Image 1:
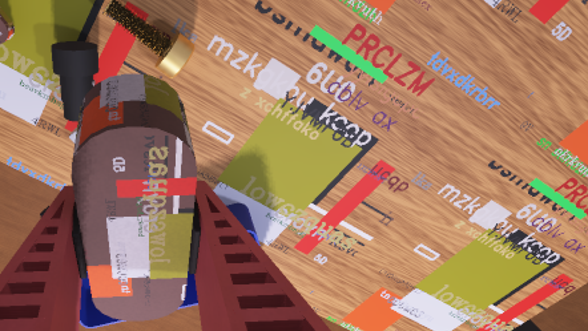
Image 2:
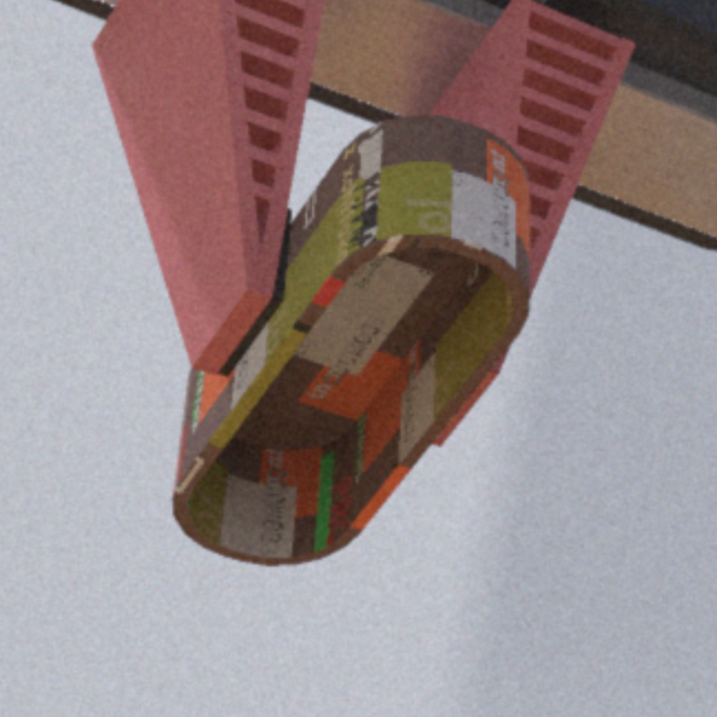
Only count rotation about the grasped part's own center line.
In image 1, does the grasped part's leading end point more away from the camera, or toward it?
away
